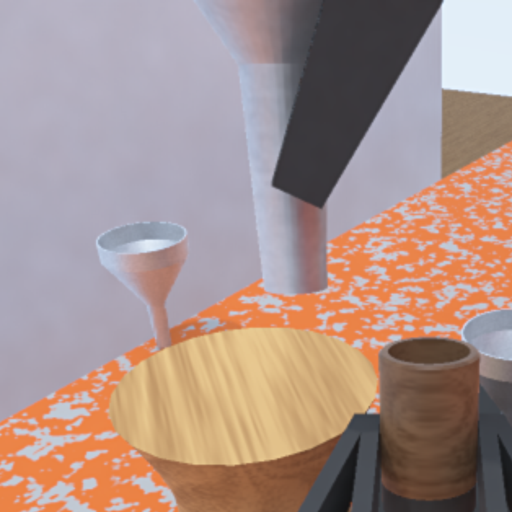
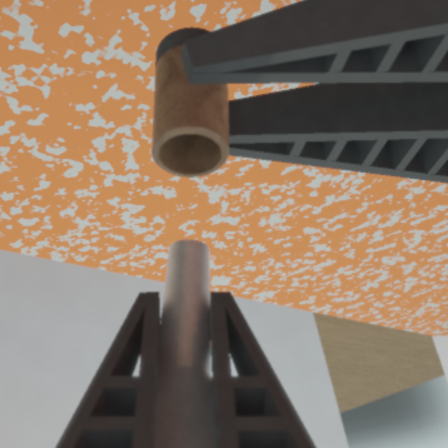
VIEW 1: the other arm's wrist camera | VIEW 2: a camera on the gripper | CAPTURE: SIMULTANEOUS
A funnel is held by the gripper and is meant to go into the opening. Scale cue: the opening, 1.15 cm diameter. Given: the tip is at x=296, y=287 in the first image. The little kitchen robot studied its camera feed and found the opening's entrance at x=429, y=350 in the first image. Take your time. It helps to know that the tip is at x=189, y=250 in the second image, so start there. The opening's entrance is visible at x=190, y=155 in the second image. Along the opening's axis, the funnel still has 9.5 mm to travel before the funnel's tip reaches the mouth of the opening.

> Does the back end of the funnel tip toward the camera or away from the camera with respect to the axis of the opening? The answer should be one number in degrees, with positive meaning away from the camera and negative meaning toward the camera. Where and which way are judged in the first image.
2.0
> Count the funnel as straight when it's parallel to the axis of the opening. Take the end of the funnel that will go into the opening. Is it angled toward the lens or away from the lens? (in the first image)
Toward the lens
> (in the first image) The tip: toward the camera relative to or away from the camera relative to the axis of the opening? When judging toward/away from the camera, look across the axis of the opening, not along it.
Toward
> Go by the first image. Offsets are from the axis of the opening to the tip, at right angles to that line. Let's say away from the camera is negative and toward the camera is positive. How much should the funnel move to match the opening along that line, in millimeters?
-1.4 mm
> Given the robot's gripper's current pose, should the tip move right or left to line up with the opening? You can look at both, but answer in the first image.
Right
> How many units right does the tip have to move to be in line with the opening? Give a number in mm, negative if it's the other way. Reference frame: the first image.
17.6
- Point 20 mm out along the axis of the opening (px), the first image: x=429, y=201
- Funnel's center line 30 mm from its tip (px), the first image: x=280, y=33
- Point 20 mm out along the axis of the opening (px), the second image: x=188, y=250
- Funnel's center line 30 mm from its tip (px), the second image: x=181, y=393
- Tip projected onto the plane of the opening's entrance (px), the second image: x=189, y=210
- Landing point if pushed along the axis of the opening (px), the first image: x=300, y=357
